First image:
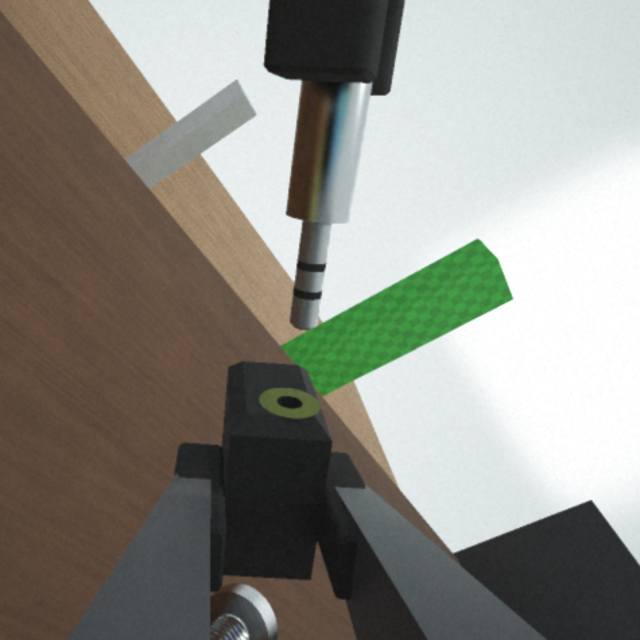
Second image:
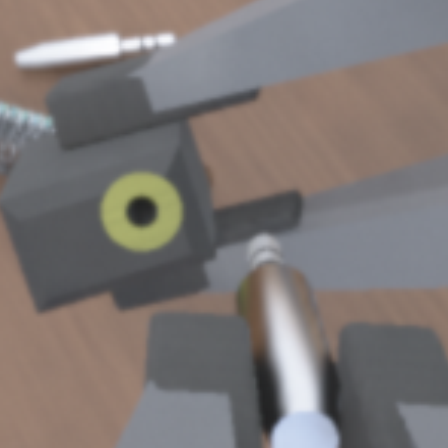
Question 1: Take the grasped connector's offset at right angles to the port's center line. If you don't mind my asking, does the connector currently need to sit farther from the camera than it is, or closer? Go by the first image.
farther

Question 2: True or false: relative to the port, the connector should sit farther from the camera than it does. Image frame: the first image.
True

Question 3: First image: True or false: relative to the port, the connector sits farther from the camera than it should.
False
